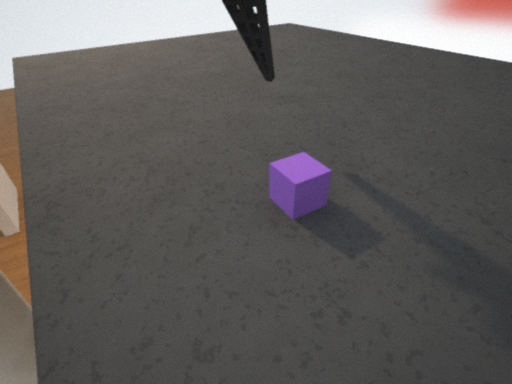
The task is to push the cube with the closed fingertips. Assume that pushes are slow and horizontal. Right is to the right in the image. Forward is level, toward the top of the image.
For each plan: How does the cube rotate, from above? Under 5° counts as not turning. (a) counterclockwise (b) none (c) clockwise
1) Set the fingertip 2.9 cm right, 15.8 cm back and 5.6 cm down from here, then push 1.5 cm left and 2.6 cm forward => c
